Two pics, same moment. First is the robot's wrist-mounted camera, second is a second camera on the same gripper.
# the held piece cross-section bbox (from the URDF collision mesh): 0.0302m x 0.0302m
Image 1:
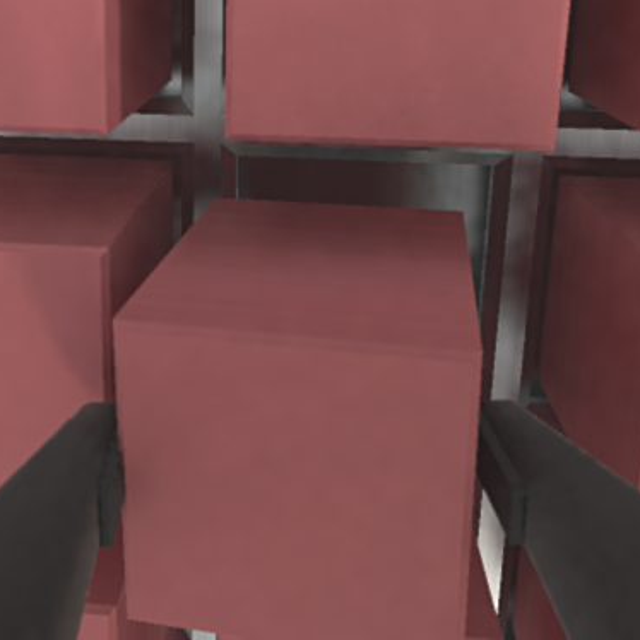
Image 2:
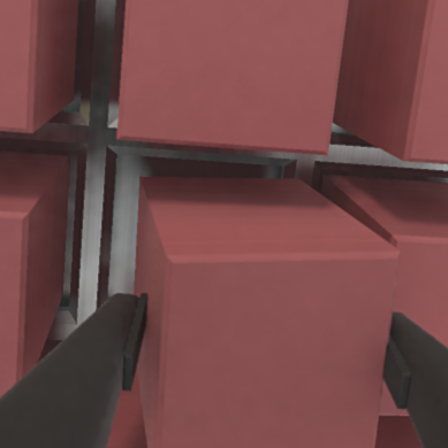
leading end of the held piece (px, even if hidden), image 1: [334, 316]
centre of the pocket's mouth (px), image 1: [358, 284]
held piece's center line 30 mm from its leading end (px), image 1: [299, 451]
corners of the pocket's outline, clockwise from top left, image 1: [235, 158], [496, 168], [475, 405], [232, 390]
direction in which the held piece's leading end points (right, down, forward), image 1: [0.22, -0.23, 0.95]
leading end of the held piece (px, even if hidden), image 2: [215, 253]
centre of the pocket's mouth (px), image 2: [194, 243]
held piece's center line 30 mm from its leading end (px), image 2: [261, 336]
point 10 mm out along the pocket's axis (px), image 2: [198, 263]
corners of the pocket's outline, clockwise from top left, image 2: [116, 156], [286, 168], [267, 323], [105, 316]
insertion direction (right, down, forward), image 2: [-0.09, -0.18, 0.98]
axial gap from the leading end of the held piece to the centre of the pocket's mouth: 8 mm
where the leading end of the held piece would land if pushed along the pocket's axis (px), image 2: [211, 238]
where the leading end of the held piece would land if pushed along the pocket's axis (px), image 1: [333, 291]
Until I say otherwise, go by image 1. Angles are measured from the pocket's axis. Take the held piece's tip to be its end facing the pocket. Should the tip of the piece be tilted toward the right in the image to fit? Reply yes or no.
no
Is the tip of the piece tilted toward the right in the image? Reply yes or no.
yes
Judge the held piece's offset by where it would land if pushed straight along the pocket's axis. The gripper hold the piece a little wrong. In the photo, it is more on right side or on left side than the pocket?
Left side
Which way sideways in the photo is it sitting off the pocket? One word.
left
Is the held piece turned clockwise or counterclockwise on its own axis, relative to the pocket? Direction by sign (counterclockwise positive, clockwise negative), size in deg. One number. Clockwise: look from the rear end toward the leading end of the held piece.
1
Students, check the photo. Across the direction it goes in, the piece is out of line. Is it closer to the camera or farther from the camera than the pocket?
Farther
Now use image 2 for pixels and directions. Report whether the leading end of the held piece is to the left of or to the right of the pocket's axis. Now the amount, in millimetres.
right, 4 mm
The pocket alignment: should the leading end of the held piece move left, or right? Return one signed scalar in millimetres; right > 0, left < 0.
-4
